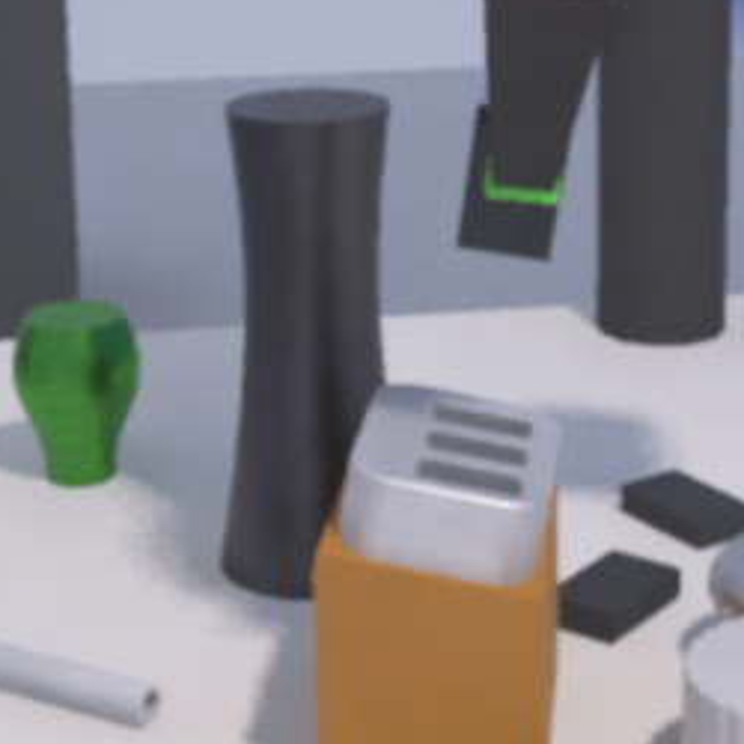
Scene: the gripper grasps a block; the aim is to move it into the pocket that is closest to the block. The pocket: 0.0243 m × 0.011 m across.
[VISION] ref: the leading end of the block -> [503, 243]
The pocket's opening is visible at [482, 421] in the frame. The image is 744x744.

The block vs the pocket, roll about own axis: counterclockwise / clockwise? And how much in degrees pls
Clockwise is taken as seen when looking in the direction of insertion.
counterclockwise, 3°

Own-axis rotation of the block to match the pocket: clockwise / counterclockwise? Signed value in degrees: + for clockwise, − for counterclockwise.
3

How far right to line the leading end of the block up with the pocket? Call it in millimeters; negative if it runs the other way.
2.9

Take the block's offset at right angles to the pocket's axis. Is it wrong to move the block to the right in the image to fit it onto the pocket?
No

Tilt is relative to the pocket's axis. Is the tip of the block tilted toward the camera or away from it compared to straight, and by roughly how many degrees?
Away from the camera, 20°

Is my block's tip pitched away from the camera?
Yes.

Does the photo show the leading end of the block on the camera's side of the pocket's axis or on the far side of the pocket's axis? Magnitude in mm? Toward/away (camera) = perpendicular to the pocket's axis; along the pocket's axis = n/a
far side, 4.2 mm

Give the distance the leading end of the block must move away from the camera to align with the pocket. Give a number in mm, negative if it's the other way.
-4.2

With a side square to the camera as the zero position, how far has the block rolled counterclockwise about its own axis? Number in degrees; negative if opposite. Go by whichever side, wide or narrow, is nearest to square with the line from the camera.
1
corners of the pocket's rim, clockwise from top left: [435, 403], [533, 423], [530, 440], [430, 419]
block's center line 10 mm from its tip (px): [509, 209]
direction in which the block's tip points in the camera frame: [-0.12, 0.84, 0.53]
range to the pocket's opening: 50.4 cm
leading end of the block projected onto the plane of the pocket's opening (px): [471, 413]
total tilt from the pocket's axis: 20°
